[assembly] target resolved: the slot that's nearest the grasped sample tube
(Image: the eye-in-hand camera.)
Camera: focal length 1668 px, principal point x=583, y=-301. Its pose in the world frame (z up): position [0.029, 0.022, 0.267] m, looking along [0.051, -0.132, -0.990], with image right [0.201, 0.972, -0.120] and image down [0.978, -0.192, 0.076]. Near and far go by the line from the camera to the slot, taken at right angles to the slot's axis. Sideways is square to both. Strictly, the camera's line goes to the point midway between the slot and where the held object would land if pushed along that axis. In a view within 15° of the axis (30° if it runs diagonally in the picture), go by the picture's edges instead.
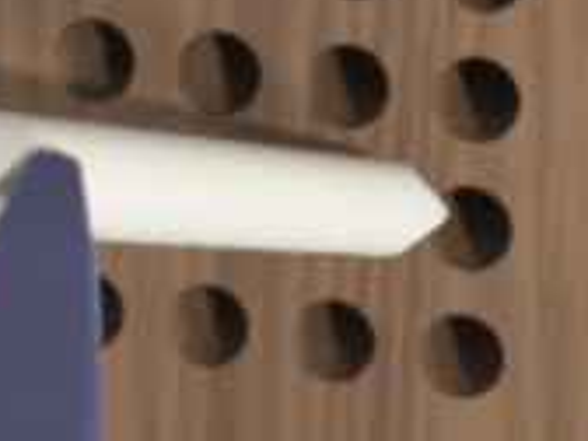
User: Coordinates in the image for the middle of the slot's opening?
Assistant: x=469, y=229

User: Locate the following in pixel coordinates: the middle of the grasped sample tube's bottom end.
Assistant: x=437, y=212

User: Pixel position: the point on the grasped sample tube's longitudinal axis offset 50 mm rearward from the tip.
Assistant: x=144, y=186

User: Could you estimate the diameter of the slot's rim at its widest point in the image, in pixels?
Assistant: 89 px

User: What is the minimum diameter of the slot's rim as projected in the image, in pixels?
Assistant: 84 px

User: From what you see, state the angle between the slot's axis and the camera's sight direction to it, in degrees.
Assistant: 24°

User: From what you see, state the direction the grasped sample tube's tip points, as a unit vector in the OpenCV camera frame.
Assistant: [0.53, 0.30, 0.79]

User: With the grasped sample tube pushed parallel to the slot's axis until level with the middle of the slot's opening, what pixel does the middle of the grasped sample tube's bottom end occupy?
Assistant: x=446, y=195

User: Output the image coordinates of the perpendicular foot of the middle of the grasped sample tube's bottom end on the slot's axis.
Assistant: x=460, y=246

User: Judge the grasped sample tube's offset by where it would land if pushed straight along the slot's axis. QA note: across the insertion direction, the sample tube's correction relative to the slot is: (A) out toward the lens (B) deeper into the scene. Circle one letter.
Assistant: B

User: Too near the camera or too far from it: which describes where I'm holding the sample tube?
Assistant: Too near the camera.

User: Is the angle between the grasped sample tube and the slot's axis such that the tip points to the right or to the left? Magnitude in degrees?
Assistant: right, 33°

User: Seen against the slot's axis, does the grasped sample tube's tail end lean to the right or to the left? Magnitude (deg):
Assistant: left, 33°

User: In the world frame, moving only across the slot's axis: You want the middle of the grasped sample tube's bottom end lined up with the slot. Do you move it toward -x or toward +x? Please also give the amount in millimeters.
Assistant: +x, 4.8 mm

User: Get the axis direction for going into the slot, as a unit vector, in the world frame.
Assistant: [0.00, 0.00, -1.00]

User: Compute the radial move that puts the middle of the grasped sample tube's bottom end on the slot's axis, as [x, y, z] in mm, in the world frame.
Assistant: [4.8, 2.0, 0.0]

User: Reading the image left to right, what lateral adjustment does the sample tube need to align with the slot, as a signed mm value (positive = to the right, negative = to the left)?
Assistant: +4.5 mm

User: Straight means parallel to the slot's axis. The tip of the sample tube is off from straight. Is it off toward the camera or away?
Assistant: away
